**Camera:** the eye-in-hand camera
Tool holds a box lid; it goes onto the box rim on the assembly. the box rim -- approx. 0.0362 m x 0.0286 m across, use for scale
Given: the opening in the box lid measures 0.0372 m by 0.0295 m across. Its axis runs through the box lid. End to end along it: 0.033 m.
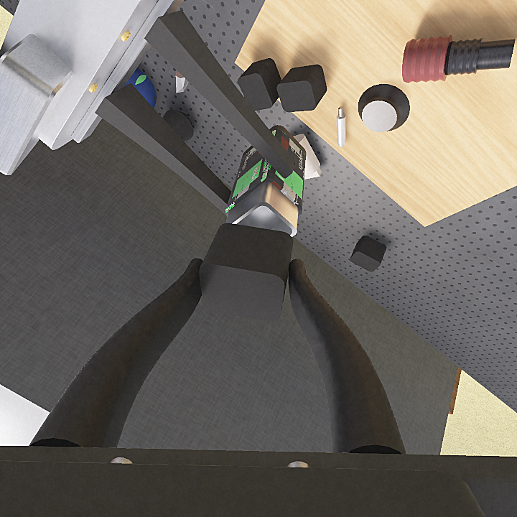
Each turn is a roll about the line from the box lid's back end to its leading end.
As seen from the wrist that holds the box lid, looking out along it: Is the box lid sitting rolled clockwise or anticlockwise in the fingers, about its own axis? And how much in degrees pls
4° clockwise
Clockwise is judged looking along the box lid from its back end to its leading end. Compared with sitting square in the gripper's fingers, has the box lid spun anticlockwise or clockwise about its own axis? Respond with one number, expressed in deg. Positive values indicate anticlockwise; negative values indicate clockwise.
-4
